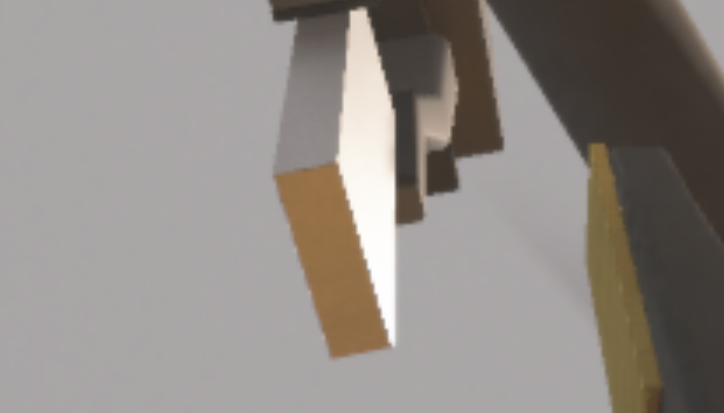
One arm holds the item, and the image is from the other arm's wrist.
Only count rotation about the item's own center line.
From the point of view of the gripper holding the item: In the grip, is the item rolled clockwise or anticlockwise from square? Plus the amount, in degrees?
Clockwise, 3 degrees
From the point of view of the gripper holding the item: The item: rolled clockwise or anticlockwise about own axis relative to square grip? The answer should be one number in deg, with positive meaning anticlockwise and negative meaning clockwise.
-3
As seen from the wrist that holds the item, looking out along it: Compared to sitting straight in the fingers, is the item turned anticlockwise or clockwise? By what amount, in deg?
Clockwise, 3 degrees
